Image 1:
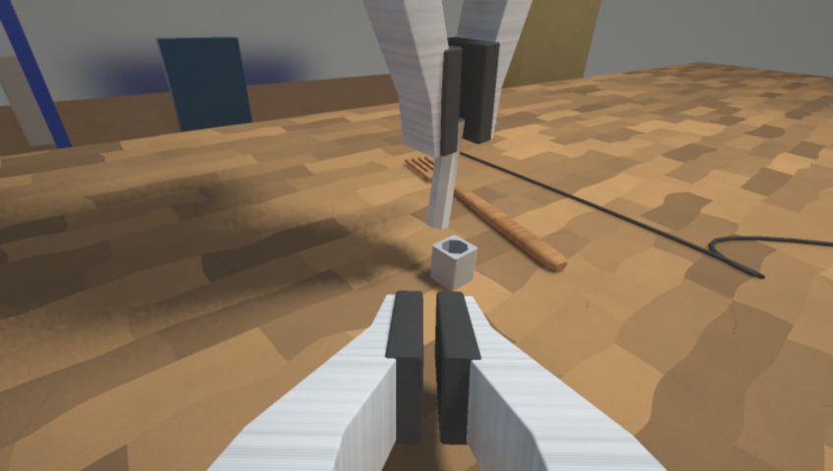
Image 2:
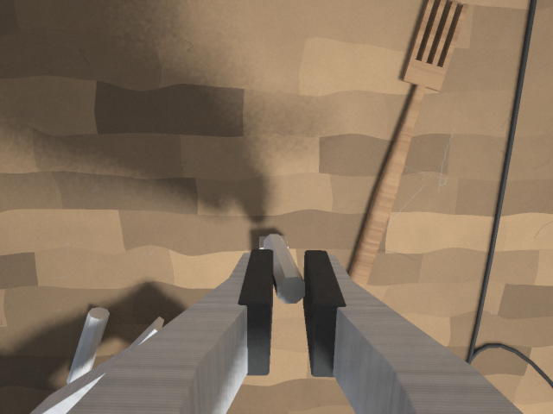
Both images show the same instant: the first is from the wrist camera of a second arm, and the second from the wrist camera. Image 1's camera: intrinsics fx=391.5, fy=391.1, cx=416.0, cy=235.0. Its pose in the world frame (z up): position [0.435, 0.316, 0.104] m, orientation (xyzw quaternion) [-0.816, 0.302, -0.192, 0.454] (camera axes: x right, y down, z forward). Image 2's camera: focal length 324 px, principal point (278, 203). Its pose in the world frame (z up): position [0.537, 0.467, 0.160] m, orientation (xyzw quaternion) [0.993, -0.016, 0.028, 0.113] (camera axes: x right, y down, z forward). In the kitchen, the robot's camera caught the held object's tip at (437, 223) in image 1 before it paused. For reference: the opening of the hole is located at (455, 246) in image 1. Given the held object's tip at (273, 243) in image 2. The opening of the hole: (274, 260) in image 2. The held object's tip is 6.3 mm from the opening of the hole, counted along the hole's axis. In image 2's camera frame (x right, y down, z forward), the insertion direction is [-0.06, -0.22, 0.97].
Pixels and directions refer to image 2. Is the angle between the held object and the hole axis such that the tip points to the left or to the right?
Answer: left
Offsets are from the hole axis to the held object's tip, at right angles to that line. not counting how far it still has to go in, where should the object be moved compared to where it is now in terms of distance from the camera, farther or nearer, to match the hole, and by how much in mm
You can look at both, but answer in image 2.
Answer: farther, 10.7 mm
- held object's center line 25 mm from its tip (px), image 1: (445, 167)
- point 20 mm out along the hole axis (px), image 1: (459, 203)
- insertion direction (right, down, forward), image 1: [-0.04, 0.86, 0.51]
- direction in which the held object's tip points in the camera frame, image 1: [-0.10, 0.88, 0.46]
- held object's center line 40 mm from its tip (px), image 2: (289, 284)
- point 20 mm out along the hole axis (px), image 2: (276, 279)
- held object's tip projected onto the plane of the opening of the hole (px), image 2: (273, 239)
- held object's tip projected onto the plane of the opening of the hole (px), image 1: (436, 236)
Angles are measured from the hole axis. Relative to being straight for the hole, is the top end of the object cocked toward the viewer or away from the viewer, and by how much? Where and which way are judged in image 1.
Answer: Away from the viewer, 4°
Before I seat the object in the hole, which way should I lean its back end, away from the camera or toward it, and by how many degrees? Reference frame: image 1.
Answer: Toward the camera, by 4 degrees.
